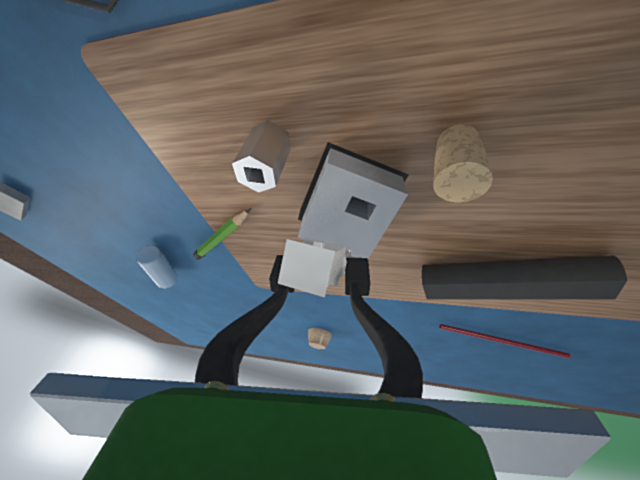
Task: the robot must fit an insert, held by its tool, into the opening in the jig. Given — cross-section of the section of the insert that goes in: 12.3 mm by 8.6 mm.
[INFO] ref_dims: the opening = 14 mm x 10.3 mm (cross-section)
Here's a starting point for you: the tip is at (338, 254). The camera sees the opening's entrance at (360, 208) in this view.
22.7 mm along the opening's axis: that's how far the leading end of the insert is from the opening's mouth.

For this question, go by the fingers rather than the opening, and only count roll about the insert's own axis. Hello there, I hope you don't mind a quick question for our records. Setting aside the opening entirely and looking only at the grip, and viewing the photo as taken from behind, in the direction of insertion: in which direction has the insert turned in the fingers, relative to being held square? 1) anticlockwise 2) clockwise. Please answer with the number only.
2
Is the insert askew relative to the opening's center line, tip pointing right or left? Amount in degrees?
10° right
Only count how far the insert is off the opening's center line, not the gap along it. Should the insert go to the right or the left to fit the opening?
It should go to the right.
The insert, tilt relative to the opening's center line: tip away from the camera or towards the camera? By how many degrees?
33° away
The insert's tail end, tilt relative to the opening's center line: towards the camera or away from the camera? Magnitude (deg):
33° towards
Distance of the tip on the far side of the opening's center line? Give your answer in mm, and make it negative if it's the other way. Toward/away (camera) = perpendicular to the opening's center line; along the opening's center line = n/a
13.4
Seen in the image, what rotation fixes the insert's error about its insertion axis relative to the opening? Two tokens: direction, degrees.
clockwise 14
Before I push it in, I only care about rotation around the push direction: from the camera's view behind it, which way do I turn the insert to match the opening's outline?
Clockwise
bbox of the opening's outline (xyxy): [344, 195, 376, 220]
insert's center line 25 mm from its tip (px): (325, 259)
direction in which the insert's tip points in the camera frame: [0.28, -0.04, 0.96]
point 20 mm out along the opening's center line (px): (360, 229)
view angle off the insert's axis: 14°
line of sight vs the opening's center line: 30°
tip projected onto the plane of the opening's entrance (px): (340, 228)
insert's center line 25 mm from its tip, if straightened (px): (336, 290)
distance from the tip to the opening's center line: 17.0 mm
